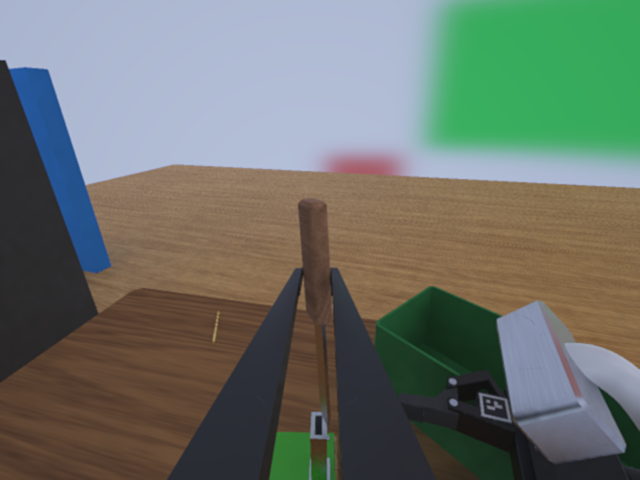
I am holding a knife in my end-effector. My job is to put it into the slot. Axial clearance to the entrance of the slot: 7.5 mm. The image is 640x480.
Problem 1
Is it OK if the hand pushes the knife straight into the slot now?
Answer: Not yet. Tilt the knife's back end 3 deg right, pivoting on its tip. Twist it 24 deg clockwise, as seen from its back end. Shift the knife 5 mm left and 4 mm away from the camera. Then push it straight in.
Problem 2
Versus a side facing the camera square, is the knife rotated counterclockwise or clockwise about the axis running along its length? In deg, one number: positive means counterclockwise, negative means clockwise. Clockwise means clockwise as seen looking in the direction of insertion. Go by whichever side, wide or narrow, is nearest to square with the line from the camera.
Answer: 21
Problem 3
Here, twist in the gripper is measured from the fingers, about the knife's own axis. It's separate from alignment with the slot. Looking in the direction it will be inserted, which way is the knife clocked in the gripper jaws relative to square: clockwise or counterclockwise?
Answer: Counterclockwise
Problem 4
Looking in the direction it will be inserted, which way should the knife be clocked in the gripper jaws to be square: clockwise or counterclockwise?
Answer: Clockwise
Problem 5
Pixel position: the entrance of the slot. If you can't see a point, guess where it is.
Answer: x=318, y=424
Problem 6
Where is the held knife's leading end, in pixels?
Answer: x=325, y=421
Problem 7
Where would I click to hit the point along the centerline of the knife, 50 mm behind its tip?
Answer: x=321, y=355
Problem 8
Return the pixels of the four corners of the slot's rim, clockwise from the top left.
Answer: x=315, y=415, x=322, y=415, x=321, y=434, x=315, y=434
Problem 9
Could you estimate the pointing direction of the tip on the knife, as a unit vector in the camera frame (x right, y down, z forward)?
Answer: [0.06, 0.96, 0.28]
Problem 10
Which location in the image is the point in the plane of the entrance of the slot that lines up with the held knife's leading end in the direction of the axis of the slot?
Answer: x=325, y=430
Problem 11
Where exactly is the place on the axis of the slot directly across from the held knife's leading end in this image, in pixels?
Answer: x=318, y=415
